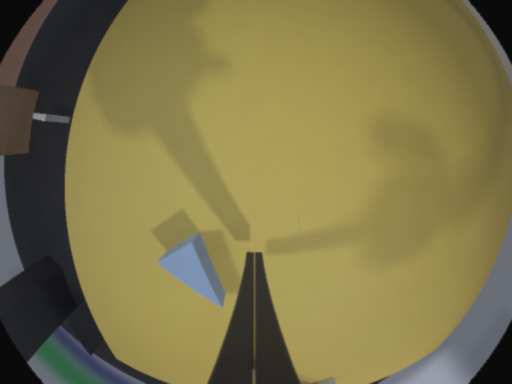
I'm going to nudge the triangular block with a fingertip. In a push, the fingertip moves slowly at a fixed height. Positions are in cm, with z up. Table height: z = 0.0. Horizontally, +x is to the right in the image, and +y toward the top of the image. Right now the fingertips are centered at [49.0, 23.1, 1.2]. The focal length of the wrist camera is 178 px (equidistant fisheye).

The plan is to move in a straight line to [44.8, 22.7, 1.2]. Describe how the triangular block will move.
It slides, and turns counterclockwise by about 20° (seen from above).

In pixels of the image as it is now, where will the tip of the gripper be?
[189, 261]

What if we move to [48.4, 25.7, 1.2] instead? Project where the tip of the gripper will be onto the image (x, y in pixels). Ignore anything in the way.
[243, 219]

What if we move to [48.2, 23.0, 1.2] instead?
[240, 260]

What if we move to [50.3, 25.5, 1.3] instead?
[276, 222]

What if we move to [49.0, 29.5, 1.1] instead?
[254, 149]

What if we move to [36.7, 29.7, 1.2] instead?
[89, 159]
